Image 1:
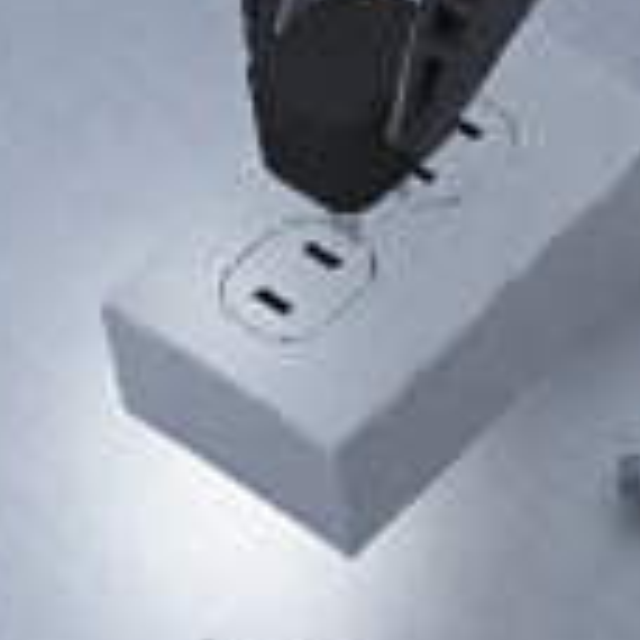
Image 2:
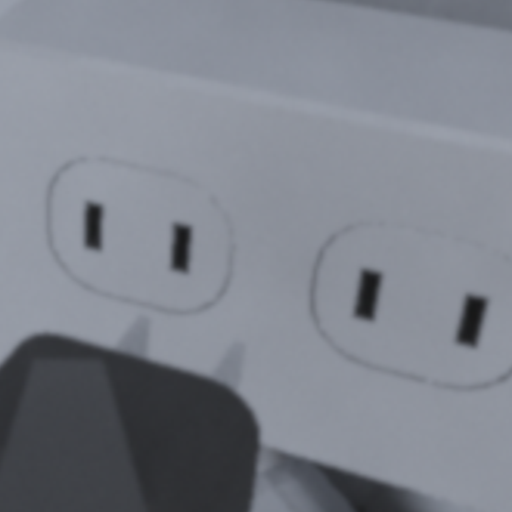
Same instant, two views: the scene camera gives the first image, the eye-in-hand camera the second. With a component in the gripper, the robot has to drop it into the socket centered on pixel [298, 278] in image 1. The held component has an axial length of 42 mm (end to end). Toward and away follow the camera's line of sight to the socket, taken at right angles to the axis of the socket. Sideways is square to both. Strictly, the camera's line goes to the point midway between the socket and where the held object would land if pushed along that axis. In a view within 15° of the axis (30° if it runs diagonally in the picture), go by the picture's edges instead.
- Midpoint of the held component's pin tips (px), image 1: [370, 211]
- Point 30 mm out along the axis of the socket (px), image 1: [279, 165]
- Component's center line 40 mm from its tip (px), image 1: [348, 54]
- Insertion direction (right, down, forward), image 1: [-0.06, 0.55, 0.83]
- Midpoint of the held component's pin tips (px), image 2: [190, 347]
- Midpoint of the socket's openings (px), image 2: [136, 237]
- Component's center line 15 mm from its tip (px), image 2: [144, 413]
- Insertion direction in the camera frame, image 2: [0.46, -0.53, 0.71]
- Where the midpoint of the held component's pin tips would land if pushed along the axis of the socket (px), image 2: [221, 303]
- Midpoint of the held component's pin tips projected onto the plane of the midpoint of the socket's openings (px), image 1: [376, 253]
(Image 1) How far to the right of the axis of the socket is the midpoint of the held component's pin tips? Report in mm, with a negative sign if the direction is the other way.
14.0
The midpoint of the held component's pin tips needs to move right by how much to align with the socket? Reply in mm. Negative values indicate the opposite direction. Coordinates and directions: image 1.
-14.0
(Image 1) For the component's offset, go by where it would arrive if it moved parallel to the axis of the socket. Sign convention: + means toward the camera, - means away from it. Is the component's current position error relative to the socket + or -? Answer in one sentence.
The error is -.
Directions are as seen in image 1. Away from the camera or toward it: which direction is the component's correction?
Toward the camera.
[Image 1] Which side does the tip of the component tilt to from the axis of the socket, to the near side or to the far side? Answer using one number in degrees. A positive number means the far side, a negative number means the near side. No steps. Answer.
0
